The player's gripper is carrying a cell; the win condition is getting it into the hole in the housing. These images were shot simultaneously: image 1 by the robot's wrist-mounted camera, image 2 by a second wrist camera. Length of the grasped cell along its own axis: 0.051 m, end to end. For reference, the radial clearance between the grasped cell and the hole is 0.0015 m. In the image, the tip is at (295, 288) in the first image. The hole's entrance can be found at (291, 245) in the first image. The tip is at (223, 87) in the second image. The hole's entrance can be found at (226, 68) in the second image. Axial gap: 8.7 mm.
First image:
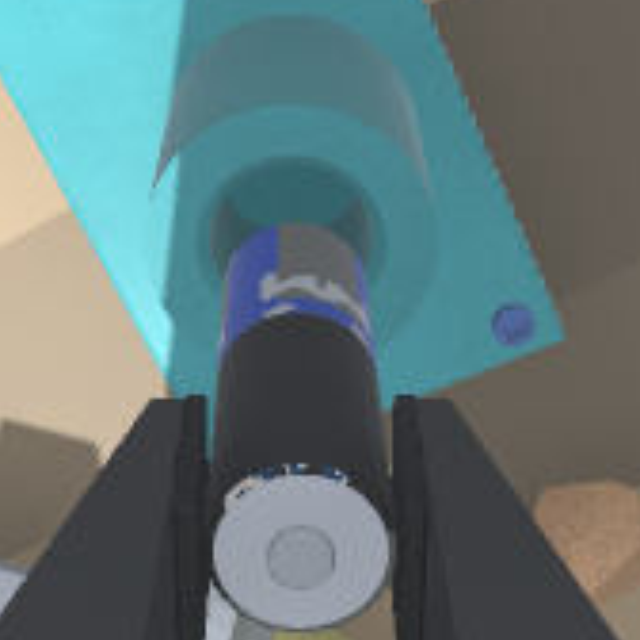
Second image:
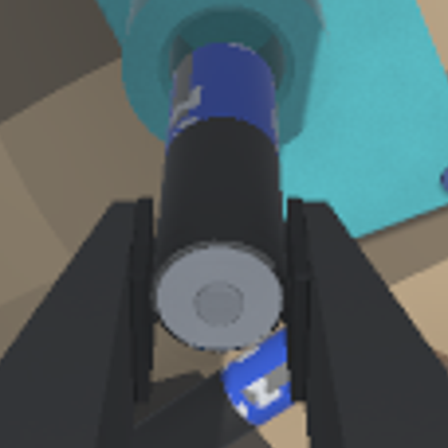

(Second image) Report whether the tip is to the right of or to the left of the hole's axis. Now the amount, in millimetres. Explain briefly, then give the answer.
Tip at (223, 87), hole at (226, 68)
Gap along the axis ≈ 8.7 mm
Pushed straight in, it lands at (223, 63)
Its miss has a component of 2.9 px left
Scale that way ≈ 6.83 px/mm
Offset = 2.9 / 6.83 = 0.4 mm
=> 0.4 mm left

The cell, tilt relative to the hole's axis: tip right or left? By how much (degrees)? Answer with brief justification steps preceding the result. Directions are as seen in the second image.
Tip at (223, 87)
50 mm back along its center line: (219, 300)
If it were straight, that would be at (223, 287)
The difference has a component of 4.1 px left
At about 9.77 px/mm, that's 4.1 / 9.77 = 0.4 mm
Its rear end leans asin(0.4 / 50) = 0° that way
=> 0°

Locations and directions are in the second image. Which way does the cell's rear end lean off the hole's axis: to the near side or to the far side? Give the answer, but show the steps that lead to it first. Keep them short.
If it were straight, the cell would be seen about 24° from end-on
It's seen about 26° from end-on
Its rear end leans 26 - 24 = 2° to the far side, so its tip points to the near side
=> far side

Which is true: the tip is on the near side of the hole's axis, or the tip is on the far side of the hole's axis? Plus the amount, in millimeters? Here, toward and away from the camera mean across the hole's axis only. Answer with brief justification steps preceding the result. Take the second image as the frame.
The second image: tip at (223, 87), hole at (226, 68)
The first image: tip at (295, 288), hole at (291, 245)
Let g be the gap along the axis, d the offset away from the second image's camera, and s the offset to the right in the second image
s ≈ -0.4 mm
In the second image it looks 2.6 mm out along the axis: 0.4 g + 0.92 d = 2.6
In the first image it looks 4.3 mm out along the axis: 0.39 g - 0.92 d + 0.01 s = 4.3
Solving: g = 8.7 mm, d = -1.0 mm
=> 1.0 mm to the near side
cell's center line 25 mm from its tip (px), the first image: (297, 399)
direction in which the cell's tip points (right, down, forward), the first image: [-0.01, -0.39, 0.92]
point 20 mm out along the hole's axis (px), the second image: (226, 128)
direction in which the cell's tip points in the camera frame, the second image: [0.01, -0.47, 0.88]
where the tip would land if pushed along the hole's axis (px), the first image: (295, 253)
